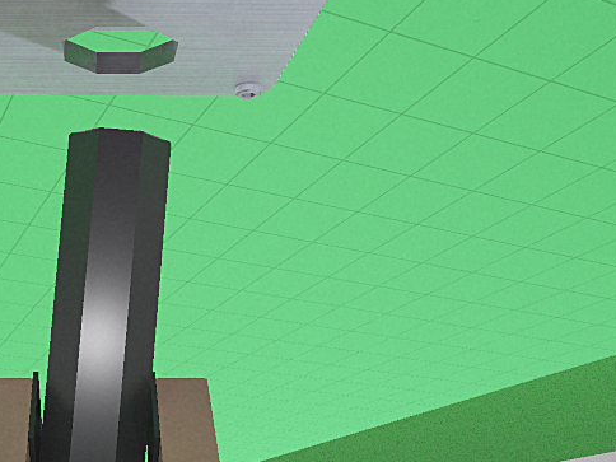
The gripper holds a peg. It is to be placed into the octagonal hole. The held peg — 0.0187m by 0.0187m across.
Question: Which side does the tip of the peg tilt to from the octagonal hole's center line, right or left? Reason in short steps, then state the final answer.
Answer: Tip at [119, 142]
50 mm back along its center line: [96, 411]
If it were straight, that would be at [119, 413]
The difference has a component of 23.1 px left
At about 5.54 px/mm, that's 23.1 / 5.54 = 4.2 mm
Its tail end leans asin(4.2 / 50) = 5° that way, so its tip points right
So: Right
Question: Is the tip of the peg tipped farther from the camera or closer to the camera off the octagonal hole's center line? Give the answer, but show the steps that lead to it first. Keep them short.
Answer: If it were straight, the peg would be seen about 73° from end-on
It's seen about 75° from end-on
Its tail end leans 75 - 73 = 2° farther from the camera, so its tip points closer to the camera
So: Closer
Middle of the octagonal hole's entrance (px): [119, 51]
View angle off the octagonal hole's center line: 67°
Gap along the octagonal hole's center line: 18.0 mm
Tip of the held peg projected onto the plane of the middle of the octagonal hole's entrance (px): [119, 50]
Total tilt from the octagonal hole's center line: 5°
